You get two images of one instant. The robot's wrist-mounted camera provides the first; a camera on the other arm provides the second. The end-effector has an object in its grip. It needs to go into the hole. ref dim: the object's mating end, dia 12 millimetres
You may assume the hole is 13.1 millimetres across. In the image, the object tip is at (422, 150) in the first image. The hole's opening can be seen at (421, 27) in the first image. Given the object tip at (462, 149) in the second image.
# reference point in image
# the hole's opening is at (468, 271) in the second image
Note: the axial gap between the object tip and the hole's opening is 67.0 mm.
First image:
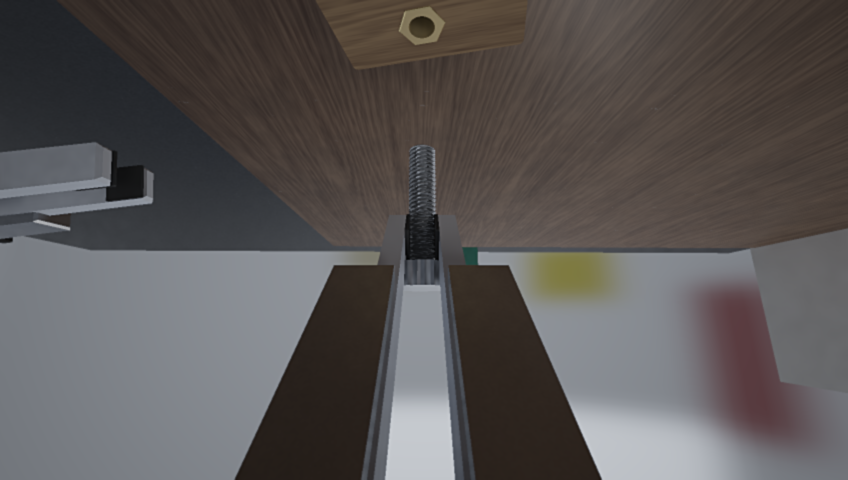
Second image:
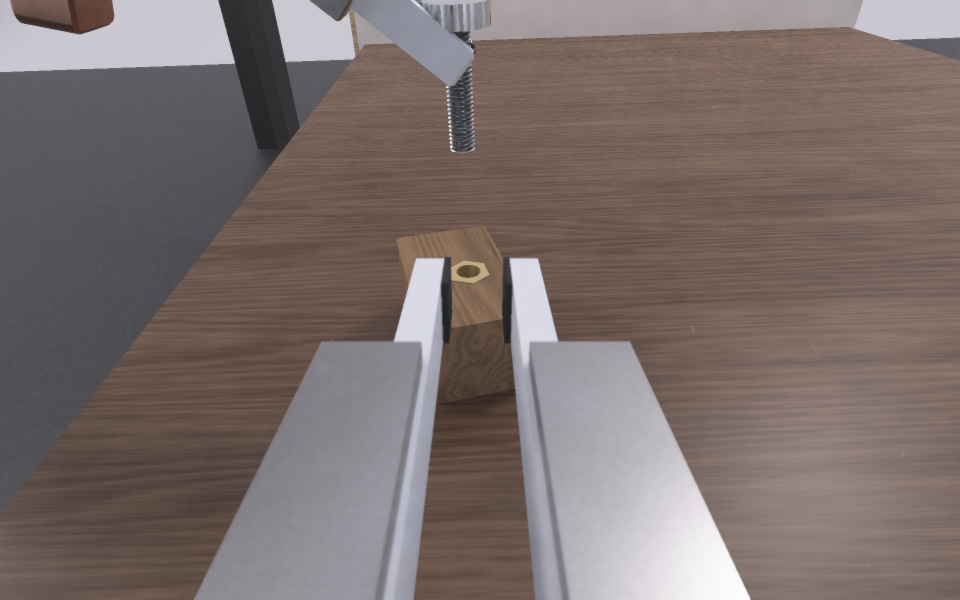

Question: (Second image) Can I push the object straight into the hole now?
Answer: Yes. It's lined up and straight, so slide it straight in.
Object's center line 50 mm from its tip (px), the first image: (422, 259)
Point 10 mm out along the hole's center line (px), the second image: (467, 255)
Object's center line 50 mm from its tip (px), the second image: (456, 32)
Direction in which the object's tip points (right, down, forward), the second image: [0.03, 0.82, 0.57]
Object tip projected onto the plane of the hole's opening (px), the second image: (468, 270)
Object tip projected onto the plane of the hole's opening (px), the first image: (422, 27)
